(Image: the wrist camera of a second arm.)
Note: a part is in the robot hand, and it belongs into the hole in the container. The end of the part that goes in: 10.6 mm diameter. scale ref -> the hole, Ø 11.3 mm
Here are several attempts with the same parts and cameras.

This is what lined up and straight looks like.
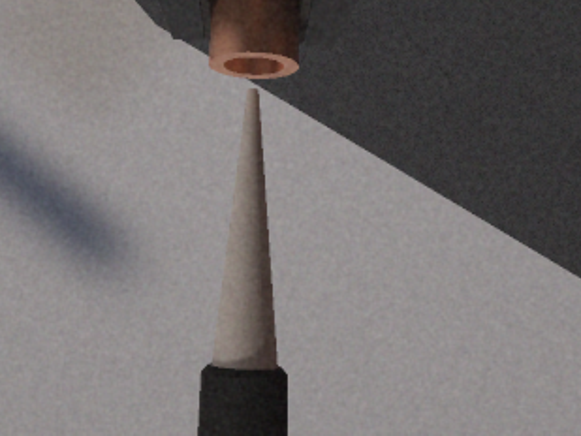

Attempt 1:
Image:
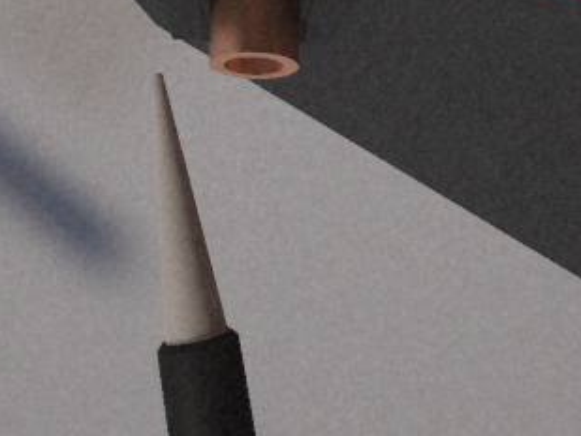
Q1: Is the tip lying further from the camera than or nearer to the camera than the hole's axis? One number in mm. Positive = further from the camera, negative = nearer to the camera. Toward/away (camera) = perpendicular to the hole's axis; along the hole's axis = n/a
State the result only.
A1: +1
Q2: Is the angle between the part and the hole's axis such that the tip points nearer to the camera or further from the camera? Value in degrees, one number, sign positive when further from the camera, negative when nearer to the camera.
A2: -5
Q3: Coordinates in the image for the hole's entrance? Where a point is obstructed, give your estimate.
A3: (253, 66)
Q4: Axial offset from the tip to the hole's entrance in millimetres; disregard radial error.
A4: 2 mm

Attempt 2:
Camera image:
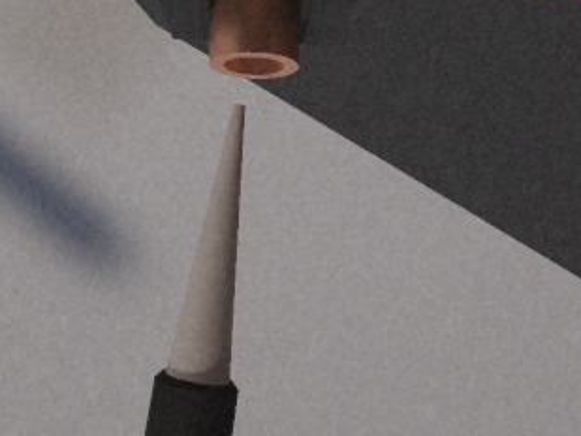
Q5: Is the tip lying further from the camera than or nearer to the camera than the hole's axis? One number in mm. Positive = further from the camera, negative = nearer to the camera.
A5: +1
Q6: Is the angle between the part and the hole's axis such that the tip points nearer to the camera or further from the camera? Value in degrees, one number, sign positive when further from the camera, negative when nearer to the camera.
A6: -3
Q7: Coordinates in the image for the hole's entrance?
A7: (253, 66)
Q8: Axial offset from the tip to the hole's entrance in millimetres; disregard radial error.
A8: 7 mm

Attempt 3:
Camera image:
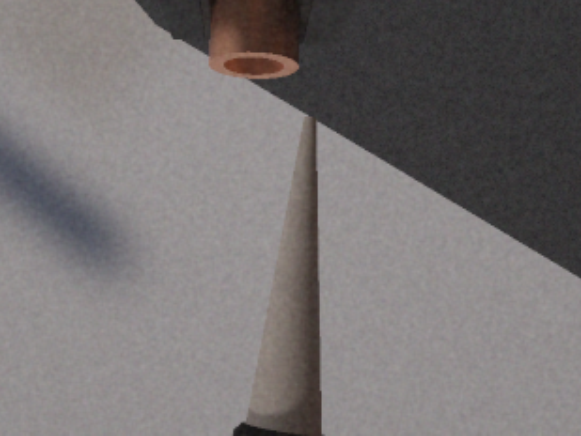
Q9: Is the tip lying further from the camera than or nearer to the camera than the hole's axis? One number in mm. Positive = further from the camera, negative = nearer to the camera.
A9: -8
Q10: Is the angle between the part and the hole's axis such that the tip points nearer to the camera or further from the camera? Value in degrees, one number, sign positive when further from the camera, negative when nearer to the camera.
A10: +5
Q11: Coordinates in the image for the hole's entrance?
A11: (253, 66)
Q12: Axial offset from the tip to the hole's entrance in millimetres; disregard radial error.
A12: 11 mm

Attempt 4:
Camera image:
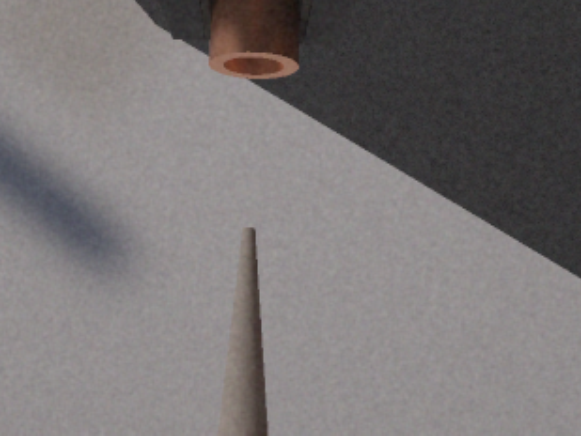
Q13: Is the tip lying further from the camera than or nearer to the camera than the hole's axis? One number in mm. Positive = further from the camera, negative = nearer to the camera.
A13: 0
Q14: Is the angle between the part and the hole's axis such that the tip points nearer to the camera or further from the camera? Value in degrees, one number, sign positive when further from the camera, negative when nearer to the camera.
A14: 0
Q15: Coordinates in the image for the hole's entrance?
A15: (253, 66)
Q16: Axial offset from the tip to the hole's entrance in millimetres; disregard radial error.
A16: 29 mm

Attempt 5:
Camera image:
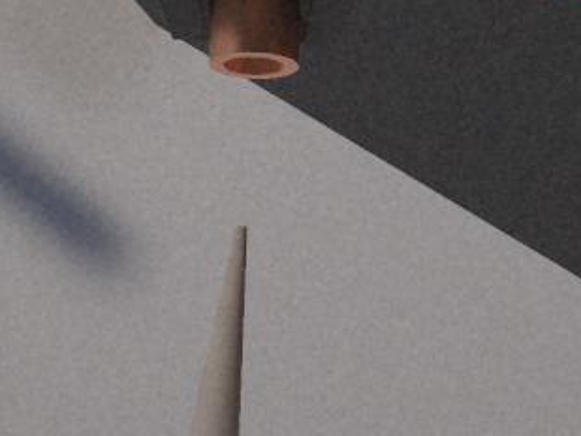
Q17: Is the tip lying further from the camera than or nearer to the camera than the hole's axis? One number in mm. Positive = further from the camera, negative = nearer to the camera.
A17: +8
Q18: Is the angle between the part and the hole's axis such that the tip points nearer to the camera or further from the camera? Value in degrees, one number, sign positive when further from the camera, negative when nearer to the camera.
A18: -7
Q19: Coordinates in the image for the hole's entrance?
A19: (253, 66)
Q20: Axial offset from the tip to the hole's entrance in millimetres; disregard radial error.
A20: 28 mm

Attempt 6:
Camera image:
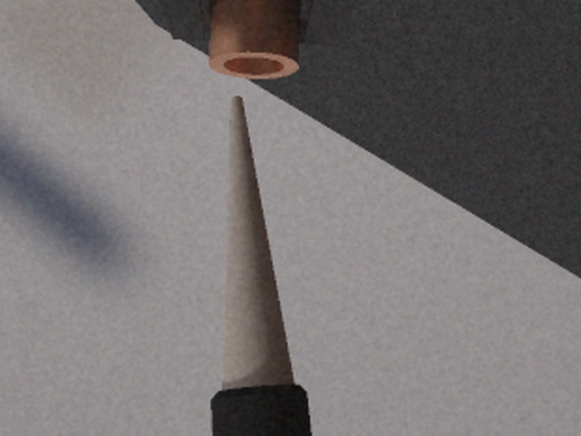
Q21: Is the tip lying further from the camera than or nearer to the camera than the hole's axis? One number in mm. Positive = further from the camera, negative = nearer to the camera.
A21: -4
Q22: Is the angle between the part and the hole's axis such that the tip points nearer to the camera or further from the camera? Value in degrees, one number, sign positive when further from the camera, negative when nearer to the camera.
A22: +9
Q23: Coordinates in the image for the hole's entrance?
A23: (253, 66)
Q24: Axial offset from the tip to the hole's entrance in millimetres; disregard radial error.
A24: 7 mm
